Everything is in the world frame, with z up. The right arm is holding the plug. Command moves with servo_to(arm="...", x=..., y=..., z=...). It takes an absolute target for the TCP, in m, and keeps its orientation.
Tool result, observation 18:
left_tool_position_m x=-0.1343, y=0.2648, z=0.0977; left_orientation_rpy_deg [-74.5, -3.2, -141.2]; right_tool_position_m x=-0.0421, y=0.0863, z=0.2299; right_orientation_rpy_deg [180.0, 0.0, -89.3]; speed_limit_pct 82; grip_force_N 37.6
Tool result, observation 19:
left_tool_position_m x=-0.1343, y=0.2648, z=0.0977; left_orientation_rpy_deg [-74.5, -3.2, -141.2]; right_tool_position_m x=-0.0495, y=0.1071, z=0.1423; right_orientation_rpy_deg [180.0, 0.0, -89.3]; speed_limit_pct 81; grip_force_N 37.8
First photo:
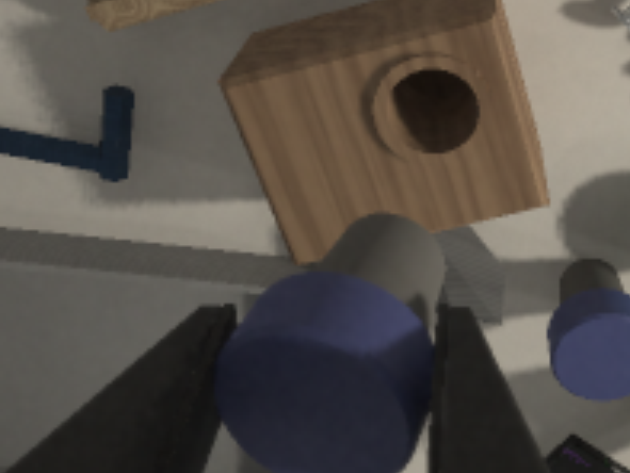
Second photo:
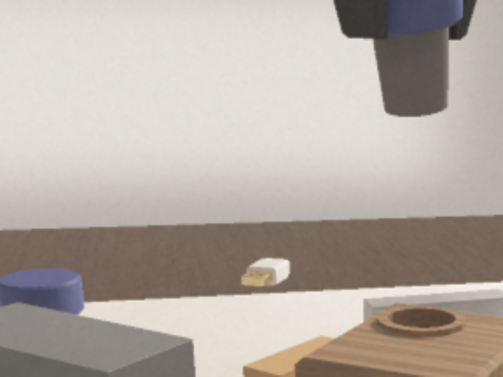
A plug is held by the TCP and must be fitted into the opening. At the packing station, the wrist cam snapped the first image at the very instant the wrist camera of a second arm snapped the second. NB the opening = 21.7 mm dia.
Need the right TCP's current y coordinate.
0.1071
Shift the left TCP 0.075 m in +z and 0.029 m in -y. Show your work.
Now at x=-0.1343, y=0.2648, z=0.0977
Move by x=0.0000, y=-0.0290, z=0.0750
x: -0.1343 + 0.0000 = -0.1343
y: 0.2648 - 0.0290 = 0.2358
z: 0.0977 + 0.0750 = 0.1727
=> servo_to(arm="left", x=-0.1343, y=0.2358, z=0.1727)
